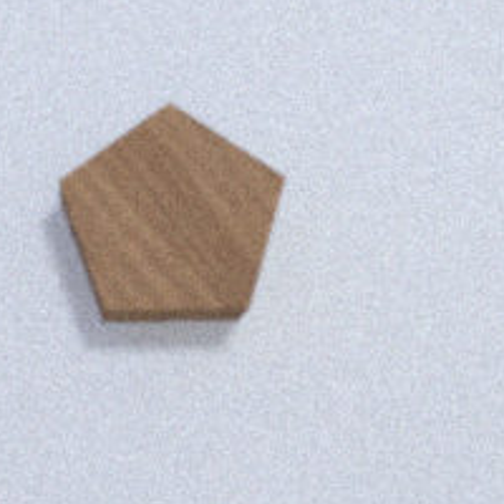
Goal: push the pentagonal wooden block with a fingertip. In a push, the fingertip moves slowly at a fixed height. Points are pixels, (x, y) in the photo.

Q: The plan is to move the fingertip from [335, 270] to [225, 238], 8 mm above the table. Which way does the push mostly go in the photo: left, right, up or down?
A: left

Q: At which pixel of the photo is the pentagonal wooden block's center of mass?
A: [170, 223]

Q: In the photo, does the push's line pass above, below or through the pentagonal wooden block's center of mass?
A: Through it

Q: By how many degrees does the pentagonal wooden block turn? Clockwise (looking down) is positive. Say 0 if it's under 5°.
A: 0
